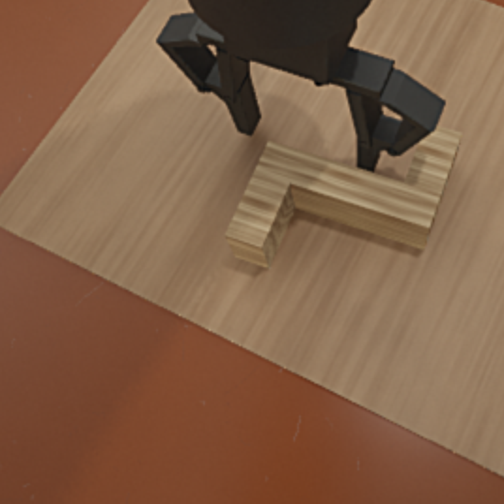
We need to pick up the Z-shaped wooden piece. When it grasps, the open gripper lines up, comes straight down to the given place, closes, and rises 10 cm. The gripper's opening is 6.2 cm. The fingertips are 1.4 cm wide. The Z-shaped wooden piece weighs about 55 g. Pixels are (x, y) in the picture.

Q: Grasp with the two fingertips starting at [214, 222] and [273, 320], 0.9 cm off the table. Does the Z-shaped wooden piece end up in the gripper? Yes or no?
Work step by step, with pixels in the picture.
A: Way in: clear.
The fingers overlap it by 2.0 cm from their tips.
They only catch its edge, so the first finger pushes it aside.
Answer: No
